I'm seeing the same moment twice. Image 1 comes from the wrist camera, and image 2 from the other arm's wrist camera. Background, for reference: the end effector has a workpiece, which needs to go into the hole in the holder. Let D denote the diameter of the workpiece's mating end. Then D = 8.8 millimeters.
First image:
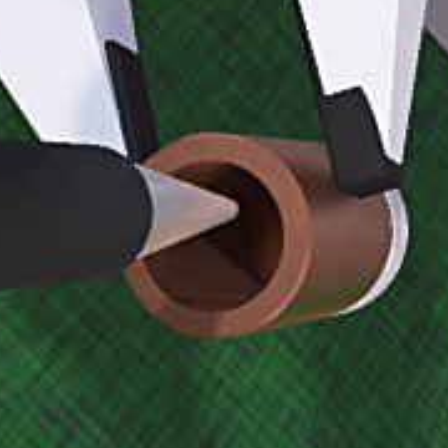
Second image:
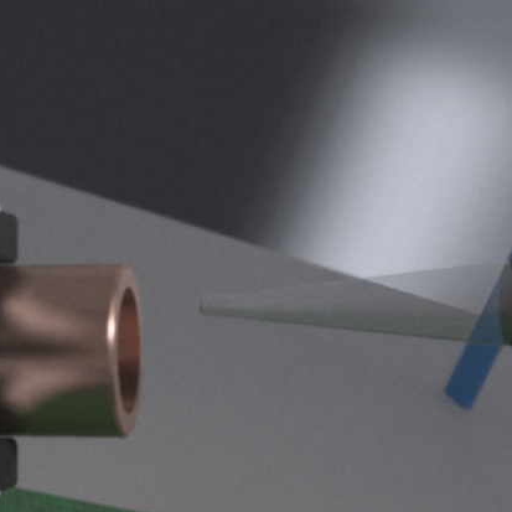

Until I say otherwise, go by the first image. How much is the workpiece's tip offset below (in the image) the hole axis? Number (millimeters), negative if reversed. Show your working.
Leading end at (228, 209), hole at (210, 236)
Gap along the axis ≈ 8.1 mm
Pushed straight in, it lands at (255, 208)
Its miss has a component of 25.6 px up in the image
Scale that way ≈ 10.82 px/mm
Offset = 25.6 / 10.82 = 2.4 mm
Answer: -2.4
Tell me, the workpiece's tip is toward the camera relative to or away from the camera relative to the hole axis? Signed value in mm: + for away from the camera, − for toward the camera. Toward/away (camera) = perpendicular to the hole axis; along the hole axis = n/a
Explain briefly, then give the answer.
The first image: leading end at (228, 209), hole at (210, 236)
The second image: leading end at (201, 305), hole at (129, 350)
Let g be the gap along the axis, d the offset away from the first image's camera, and s the offset downward in the first image
s ≈ -2.4 mm
In the first image it looks -1.7 mm out along the axis: 0.32 g + 0.95 d + 0.02 s = -1.7
In the second image it looks 7.8 mm out along the axis: 0.98 g - 0.04 d + 0.17 s = 7.8
Solving: g = 8.2 mm, d = -4.5 mm
Answer: -4.5
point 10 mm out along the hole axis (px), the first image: (174, 238)
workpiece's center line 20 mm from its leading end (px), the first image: (149, 211)
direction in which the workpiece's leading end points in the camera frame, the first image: [0.32, 0.00, 0.95]
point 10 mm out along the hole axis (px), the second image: (219, 350)
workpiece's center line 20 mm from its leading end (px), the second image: (390, 304)
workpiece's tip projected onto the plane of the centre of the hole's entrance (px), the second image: (127, 306)
